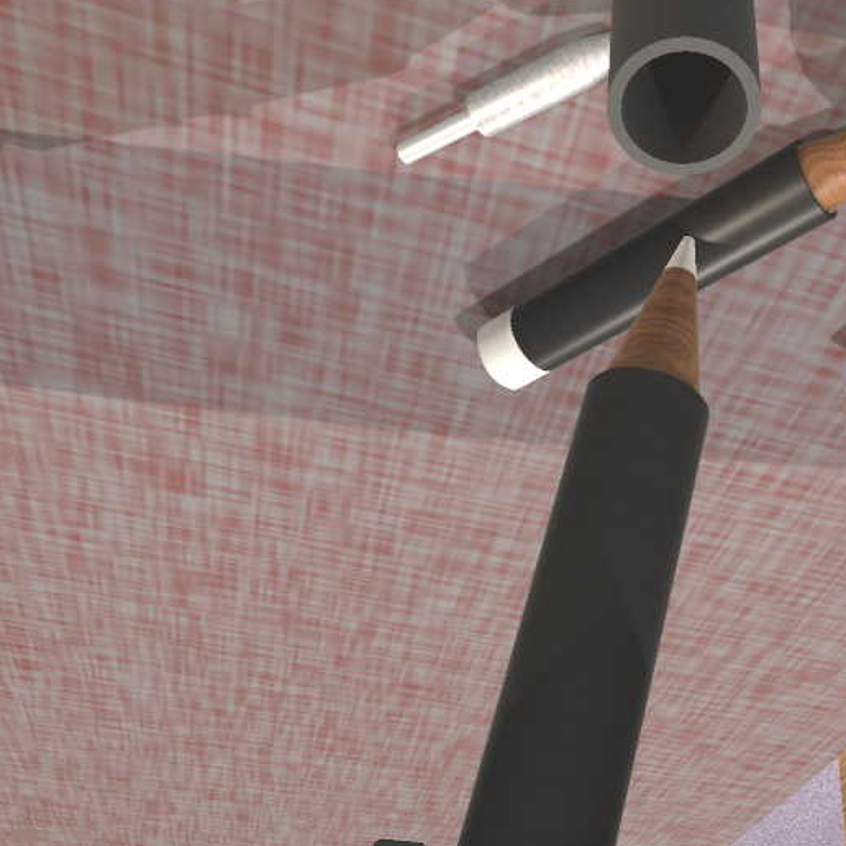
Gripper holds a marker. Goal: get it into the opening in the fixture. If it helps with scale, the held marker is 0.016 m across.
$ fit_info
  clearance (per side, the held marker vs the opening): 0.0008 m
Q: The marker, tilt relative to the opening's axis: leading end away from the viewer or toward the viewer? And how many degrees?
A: Toward, 7°
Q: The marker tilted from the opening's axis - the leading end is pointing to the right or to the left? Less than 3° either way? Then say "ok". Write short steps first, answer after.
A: Leading end at [688, 240]
50 mm back along its center line: [608, 561]
If it were straight, that would be at [693, 542]
The difference has a component of 86.7 px to the left
At about 8.74 px/mm, that's 86.7 / 8.74 = 9.9 mm
Its rear end leans asin(9.9 / 50) = 11° that way, so its leading end points to the right
Answer: Right
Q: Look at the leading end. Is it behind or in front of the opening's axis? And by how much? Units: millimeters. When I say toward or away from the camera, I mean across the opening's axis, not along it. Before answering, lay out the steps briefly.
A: Leading end at [688, 240], opening at [684, 110]
Gap along the axis ≈ 17.4 mm
Pushed straight in, it lands at [687, 159]
Its miss has a component of 49.7 px away from the viewer
Scale that way ≈ 6.11 px/mm
Offset = 49.7 / 6.11 = 8.1 mm
Answer: Behind, 8.1 mm
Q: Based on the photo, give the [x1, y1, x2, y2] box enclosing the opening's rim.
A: [621, 51, 747, 163]
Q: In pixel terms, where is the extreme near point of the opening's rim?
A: [683, 51]
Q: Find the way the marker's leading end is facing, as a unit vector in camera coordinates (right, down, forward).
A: [0.20, -0.88, 0.44]
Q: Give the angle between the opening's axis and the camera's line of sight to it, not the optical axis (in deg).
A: 34°
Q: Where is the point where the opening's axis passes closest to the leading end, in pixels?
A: [685, 191]
